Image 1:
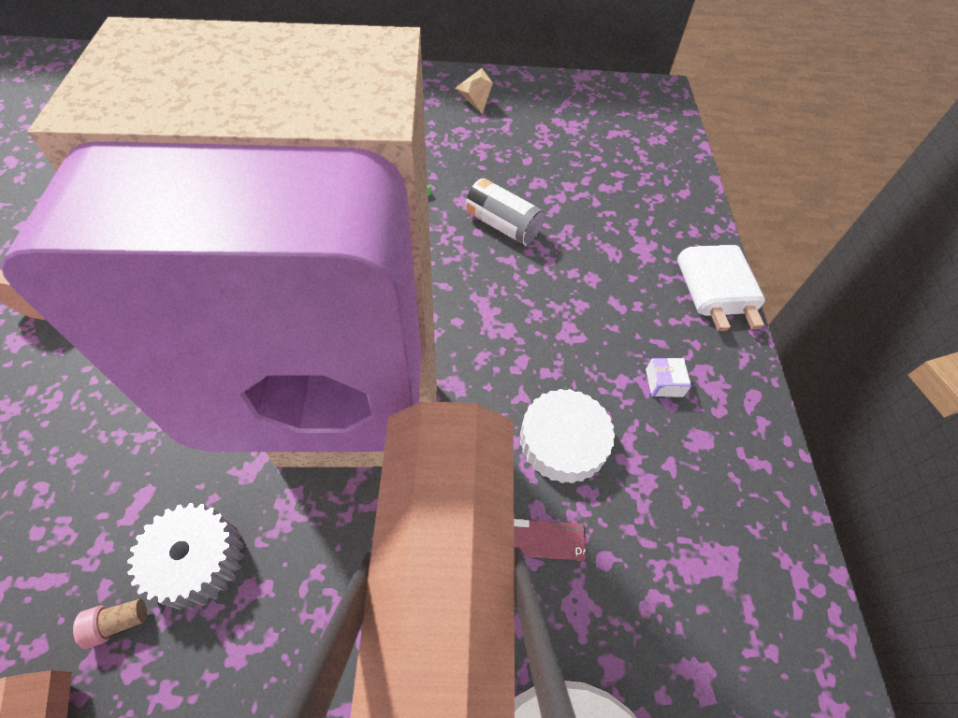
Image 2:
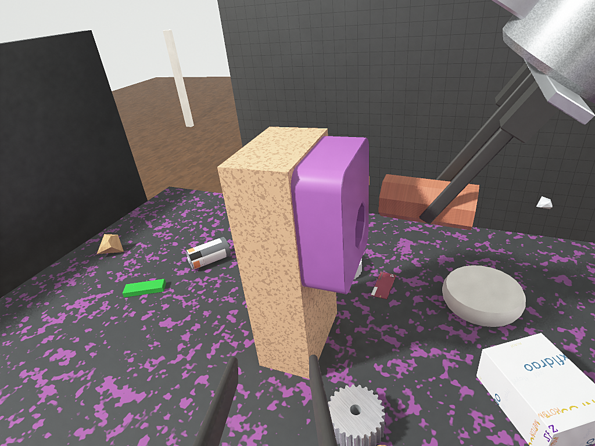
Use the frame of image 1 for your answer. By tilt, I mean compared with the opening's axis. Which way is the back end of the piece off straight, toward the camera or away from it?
Away from the camera, by 2°.
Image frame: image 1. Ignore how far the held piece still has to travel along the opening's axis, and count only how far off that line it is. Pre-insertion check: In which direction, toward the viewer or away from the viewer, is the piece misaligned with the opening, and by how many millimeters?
Toward the viewer, 12.0 mm
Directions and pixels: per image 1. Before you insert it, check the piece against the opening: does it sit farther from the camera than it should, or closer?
Closer
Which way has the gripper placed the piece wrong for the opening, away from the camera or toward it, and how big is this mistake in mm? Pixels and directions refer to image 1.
Toward the camera, 12.0 mm.
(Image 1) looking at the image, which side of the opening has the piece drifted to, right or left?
right
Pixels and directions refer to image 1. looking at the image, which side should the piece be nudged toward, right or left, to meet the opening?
left
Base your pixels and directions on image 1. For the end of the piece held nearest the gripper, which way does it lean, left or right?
left
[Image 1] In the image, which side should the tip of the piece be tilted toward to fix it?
Left
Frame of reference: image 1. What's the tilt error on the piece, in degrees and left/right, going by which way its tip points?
3° right
